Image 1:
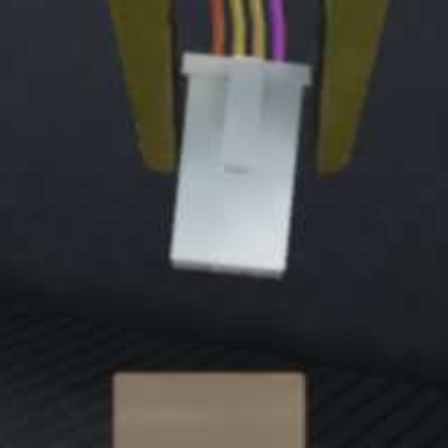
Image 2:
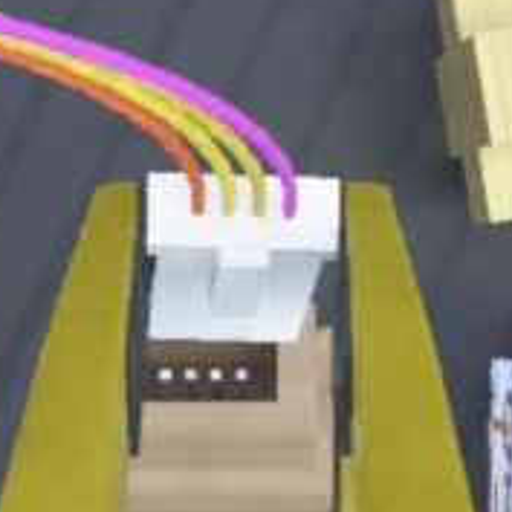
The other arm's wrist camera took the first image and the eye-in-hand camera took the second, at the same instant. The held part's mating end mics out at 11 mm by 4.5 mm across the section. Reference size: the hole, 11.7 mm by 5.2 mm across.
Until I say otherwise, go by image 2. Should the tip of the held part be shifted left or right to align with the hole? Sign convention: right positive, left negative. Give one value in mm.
-2
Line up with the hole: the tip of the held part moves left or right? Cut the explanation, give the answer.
left
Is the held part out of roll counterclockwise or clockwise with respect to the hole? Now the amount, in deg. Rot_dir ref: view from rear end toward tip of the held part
counterclockwise, 0.2°
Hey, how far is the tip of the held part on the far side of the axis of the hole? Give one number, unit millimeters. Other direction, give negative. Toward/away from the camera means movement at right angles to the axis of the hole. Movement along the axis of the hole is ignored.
1
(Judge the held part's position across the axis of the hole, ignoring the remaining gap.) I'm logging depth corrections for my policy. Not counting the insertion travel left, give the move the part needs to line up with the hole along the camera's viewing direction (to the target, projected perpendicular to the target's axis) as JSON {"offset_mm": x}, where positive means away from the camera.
{"offset_mm": -1}
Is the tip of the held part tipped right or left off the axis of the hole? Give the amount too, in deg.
left, 5.7°
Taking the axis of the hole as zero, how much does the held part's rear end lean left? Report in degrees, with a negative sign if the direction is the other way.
-5.7
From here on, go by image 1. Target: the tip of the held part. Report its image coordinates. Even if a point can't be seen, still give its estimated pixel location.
(227, 270)
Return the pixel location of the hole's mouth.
(210, 376)
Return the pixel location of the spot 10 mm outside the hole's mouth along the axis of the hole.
(210, 274)
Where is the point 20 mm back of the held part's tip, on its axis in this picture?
(247, 69)
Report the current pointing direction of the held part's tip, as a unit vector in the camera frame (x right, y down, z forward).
[-0.10, 0.99, -0.03]
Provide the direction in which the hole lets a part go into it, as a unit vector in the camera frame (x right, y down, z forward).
[0.00, 1.00, -0.04]
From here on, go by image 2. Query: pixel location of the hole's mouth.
(202, 369)
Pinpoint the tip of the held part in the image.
(220, 311)
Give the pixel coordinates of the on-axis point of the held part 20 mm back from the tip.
(243, 213)
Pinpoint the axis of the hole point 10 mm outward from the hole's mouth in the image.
(198, 328)
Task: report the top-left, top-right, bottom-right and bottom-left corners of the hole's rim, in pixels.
(129, 337), (277, 337), (277, 401), (127, 401)
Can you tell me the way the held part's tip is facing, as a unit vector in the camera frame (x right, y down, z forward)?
[-0.09, 0.46, 0.88]
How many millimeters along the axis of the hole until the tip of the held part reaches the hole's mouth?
11 mm
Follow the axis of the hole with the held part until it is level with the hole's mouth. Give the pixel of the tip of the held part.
(224, 355)
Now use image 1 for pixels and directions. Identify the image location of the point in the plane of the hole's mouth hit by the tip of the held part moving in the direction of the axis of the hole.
(227, 377)
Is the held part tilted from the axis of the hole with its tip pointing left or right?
left
